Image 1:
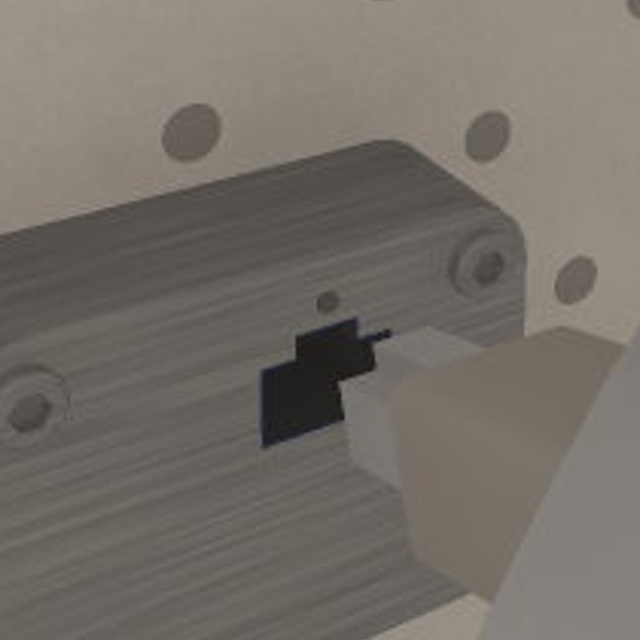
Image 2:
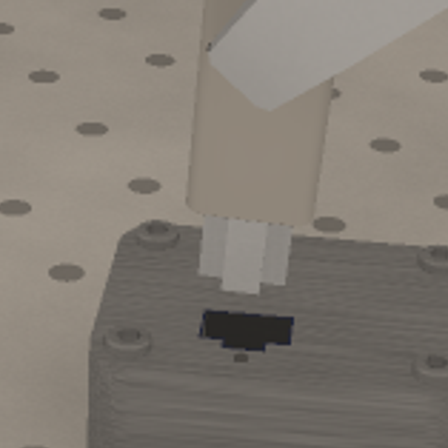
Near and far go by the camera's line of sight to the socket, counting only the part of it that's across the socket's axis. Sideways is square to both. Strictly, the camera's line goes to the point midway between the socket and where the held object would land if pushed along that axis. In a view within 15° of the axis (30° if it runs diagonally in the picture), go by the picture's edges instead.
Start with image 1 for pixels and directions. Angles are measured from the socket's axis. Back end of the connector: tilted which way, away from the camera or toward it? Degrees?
Toward the camera, 15.9°

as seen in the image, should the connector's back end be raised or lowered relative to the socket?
it should be lowered.

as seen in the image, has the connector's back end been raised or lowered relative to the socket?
it's been raised.

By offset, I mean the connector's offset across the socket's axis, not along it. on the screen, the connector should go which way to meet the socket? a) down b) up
a

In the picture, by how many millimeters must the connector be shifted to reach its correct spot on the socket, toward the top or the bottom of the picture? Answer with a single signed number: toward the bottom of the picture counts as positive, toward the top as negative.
+3.8 mm

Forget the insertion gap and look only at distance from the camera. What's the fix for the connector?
Move it away from the camera.

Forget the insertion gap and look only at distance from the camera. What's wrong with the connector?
Too close to the camera.
